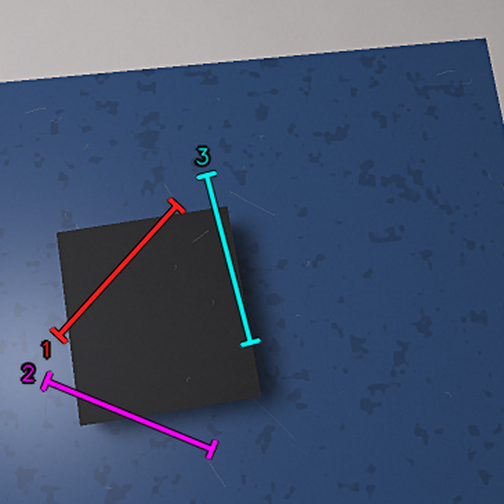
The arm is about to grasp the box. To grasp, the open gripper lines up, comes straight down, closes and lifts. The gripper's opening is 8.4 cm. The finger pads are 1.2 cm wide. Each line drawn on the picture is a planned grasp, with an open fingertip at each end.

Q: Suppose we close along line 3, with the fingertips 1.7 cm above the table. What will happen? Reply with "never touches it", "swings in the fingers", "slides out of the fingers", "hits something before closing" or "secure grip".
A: hits something before closing
